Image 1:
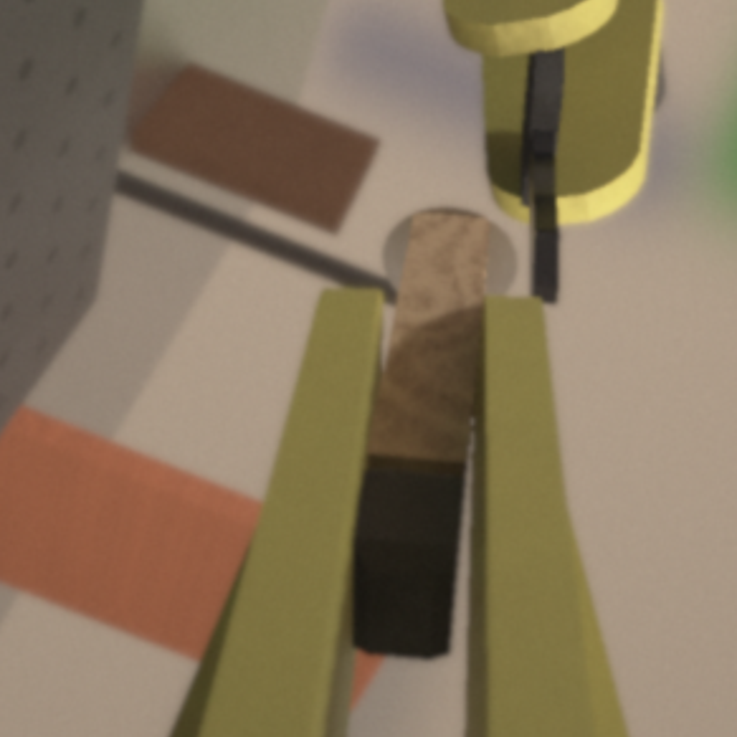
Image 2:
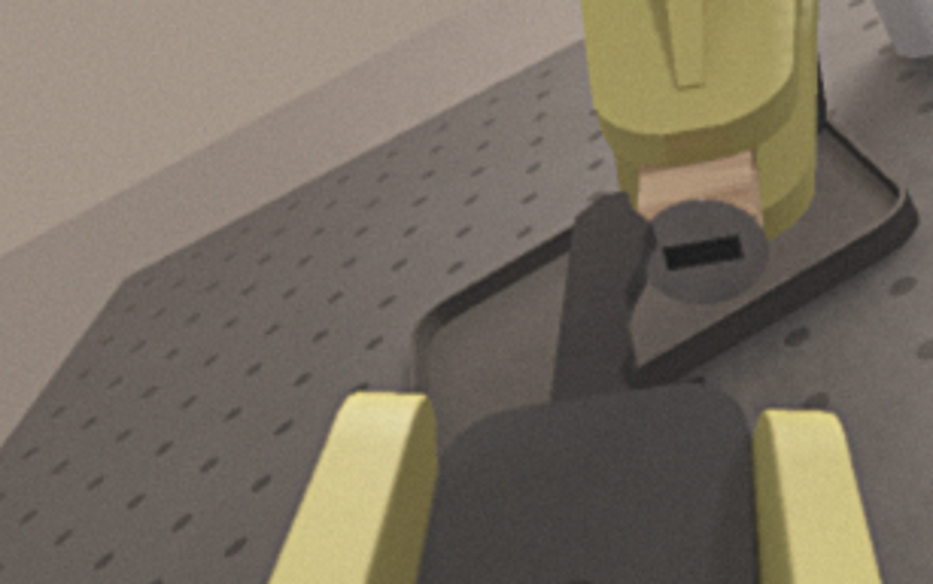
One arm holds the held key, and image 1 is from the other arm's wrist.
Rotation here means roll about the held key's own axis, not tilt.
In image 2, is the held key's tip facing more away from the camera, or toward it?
Away
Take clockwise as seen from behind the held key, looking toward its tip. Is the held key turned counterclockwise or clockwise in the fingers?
Counterclockwise
